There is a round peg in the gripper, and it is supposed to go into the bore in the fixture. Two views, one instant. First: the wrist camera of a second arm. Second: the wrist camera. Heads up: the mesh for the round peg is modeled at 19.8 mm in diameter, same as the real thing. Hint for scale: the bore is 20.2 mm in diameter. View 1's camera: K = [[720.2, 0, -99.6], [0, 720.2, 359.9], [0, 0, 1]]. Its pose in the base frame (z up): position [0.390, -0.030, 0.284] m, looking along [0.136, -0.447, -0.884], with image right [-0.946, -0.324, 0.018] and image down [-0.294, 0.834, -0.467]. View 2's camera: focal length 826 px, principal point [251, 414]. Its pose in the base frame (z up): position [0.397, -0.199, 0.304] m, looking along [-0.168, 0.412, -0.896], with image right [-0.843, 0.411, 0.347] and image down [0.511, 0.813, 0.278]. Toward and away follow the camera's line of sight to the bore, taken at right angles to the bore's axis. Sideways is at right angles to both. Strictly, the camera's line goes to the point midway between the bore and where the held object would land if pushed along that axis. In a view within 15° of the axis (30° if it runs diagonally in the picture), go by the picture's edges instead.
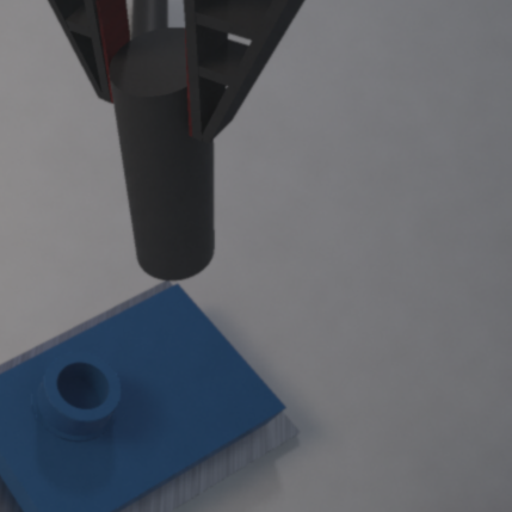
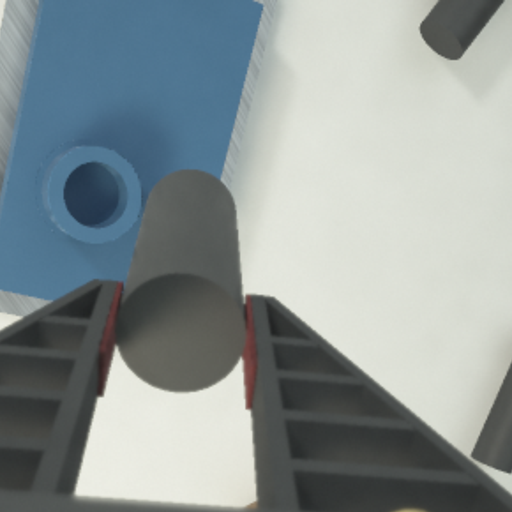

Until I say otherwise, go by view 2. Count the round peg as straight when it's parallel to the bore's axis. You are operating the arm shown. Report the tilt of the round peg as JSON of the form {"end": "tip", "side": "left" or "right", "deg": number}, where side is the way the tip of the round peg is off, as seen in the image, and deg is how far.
{"end": "tip", "side": "right", "deg": 17.6}

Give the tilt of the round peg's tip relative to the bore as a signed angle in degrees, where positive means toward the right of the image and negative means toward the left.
+17.6°

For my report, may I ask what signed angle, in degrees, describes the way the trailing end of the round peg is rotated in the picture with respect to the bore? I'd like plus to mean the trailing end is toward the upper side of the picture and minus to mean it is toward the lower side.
-12.6°

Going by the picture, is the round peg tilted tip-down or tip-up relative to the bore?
tip-up
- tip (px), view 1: [174, 251]
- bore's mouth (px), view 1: [82, 385]
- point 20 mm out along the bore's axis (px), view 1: [96, 361]
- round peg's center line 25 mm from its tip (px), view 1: [169, 188]
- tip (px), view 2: [191, 215]
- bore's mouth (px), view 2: [96, 195]
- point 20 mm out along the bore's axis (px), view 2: [108, 198]
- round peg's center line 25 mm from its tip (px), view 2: [187, 253]
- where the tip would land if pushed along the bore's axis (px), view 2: [109, 197]
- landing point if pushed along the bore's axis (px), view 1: [90, 393]

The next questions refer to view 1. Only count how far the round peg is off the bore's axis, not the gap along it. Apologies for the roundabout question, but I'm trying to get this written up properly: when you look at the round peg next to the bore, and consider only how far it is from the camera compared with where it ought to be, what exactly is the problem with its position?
It's too close to the camera
